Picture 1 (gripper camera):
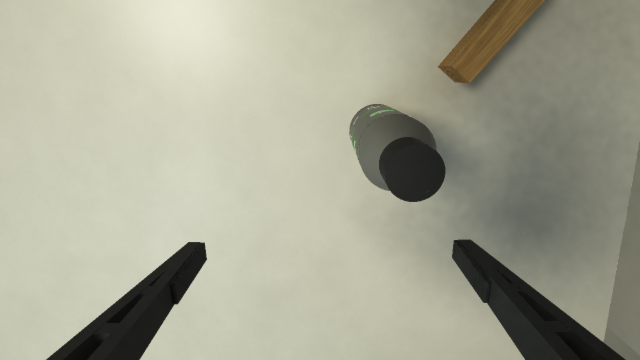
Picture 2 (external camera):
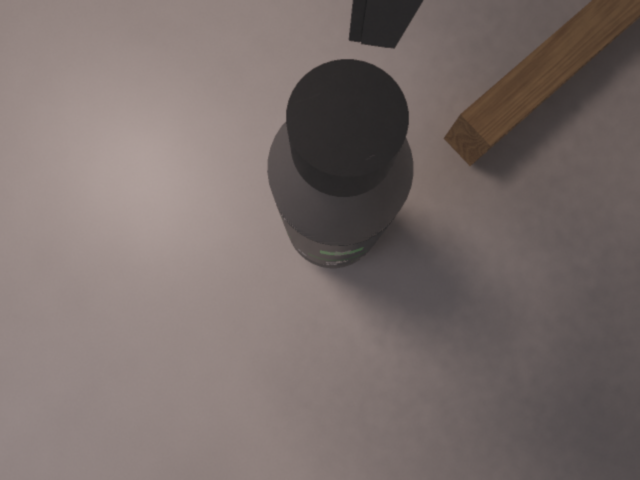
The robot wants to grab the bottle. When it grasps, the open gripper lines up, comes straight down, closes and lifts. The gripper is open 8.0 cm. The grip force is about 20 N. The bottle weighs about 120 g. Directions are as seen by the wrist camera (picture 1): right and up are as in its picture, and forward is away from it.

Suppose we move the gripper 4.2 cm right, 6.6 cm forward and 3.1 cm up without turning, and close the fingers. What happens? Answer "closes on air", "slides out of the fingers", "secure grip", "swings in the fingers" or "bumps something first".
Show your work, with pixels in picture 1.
Open fingertips: (329, 165) and (485, 162)
Their height above the table: 11.4 cm
Way in: clear.
The fingers overlap it by 1.9 cm from their tips.
Width at the pads: 2.7 cm
Once gripped, the pads press on it head-on.
Weight: about 120 g
Center of mass: (387, 143), 0.0 cm horizontally from the middle of where it's gripped
The pads can hold that.
Answer: secure grip

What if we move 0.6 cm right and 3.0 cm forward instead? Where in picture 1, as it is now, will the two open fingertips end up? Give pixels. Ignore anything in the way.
(245, 235) and (439, 234)

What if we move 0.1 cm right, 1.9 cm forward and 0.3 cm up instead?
(225, 232) and (436, 230)
